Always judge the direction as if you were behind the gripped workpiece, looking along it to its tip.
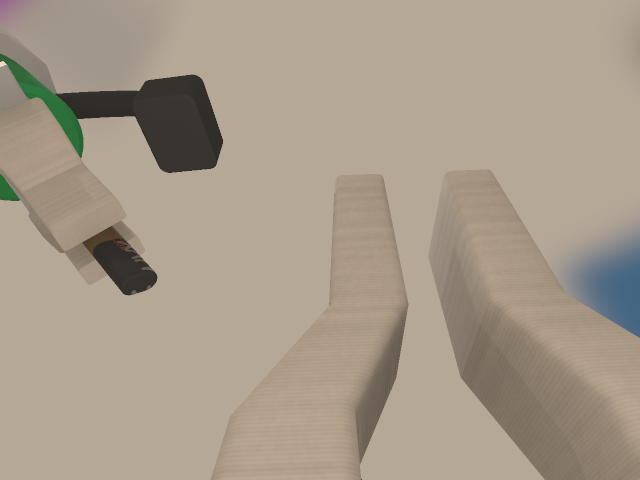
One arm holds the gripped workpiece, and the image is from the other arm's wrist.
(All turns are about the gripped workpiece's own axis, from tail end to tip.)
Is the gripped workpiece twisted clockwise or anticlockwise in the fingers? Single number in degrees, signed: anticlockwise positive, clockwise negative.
22

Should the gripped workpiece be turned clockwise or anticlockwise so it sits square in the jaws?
clockwise
